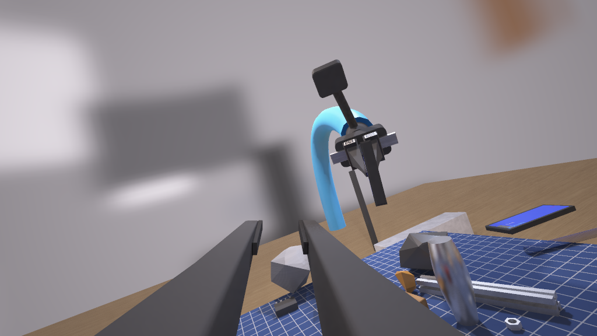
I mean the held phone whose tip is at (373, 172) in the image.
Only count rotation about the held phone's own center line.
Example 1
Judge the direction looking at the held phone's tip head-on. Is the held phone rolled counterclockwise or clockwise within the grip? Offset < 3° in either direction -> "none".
clockwise

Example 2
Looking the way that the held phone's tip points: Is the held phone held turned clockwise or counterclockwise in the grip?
counterclockwise
